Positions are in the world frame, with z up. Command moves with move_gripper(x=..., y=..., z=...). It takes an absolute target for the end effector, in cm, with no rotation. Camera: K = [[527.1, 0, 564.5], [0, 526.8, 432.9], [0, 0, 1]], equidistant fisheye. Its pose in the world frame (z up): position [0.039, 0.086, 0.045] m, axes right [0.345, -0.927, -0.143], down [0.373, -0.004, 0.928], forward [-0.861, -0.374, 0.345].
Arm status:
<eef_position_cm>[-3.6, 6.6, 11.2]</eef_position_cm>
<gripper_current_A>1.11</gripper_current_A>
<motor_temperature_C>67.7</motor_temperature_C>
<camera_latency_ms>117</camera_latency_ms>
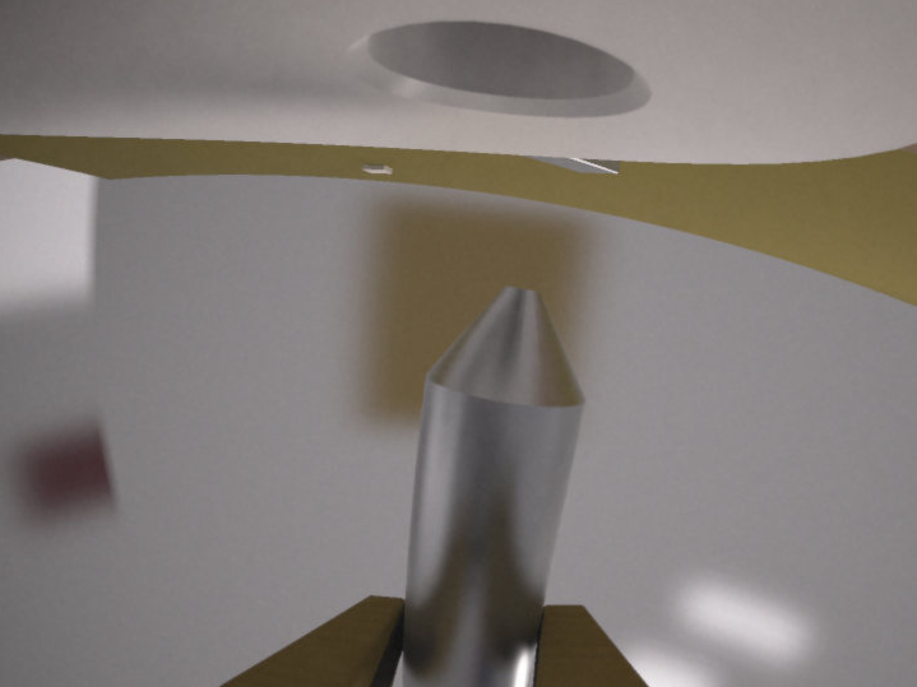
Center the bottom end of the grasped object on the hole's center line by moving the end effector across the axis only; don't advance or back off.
move_gripper(x=-1.8, y=7.8, z=11.2)
